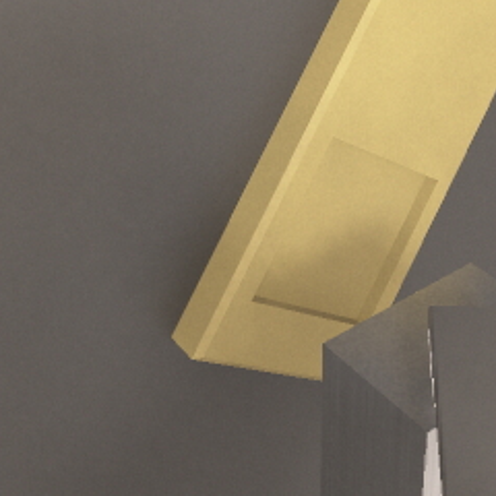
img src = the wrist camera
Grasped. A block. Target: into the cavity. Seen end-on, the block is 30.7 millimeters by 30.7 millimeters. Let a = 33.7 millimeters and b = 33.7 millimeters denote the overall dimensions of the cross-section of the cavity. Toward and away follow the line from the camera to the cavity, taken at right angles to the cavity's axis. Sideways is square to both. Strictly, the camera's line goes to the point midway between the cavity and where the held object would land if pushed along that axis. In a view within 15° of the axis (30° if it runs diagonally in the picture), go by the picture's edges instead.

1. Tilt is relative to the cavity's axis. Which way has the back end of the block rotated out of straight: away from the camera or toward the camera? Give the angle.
Away from the camera, 2°
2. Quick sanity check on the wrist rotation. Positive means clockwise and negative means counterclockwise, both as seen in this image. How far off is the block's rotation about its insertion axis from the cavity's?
-34°
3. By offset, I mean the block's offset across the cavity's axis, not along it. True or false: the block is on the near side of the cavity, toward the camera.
True
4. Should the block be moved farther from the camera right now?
Yes
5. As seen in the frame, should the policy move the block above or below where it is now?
Above
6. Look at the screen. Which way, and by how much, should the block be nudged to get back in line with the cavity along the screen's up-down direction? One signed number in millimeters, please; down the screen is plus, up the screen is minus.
-14.5 mm
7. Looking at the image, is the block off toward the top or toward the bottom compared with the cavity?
It's off toward the bottom of the image.
